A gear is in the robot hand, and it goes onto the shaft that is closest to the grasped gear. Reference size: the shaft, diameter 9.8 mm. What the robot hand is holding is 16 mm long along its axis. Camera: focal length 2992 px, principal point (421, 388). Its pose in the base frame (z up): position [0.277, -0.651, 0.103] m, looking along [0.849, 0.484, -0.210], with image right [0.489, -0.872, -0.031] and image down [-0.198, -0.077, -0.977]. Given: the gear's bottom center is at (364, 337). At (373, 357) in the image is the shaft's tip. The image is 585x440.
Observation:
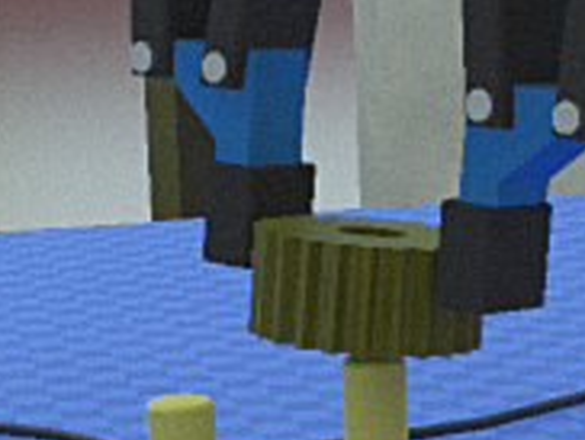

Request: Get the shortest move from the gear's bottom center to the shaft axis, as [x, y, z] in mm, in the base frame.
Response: [1.8, -0.4, 0.0]
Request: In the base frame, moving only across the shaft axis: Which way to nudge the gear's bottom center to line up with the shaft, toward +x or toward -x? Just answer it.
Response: +x
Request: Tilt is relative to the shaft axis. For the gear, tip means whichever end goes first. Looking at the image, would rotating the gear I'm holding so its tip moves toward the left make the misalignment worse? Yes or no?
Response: Yes
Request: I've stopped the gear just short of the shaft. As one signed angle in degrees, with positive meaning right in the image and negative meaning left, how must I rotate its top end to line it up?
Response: -6°
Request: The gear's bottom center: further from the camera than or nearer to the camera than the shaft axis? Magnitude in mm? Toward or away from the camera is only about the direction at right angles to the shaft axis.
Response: Hard to tell from this view: probably between 3.0 mm nearer and 7.0 mm further. I'd look again from closer, or from another side.
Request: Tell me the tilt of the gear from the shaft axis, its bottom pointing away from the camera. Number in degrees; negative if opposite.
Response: -1
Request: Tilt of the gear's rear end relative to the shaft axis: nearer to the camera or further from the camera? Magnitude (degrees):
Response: further, 1°
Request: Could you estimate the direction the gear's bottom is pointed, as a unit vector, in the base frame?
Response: [-0.08, 0.08, -0.99]
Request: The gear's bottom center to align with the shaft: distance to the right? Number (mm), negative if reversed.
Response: 1.3
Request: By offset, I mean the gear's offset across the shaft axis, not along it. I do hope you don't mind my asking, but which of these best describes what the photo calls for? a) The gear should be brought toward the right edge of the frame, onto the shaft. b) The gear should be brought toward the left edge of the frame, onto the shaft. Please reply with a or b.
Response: a
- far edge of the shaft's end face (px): (373, 352)
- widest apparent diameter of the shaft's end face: 57 px
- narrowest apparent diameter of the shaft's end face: 11 px
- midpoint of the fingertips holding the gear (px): (369, 283)
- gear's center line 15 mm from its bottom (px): (371, 238)
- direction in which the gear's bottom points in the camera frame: [-0.08, 0.98, 0.18]
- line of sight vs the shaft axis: 78°
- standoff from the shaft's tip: 3.4 mm
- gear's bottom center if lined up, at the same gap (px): (372, 335)
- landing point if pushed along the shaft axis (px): (365, 359)
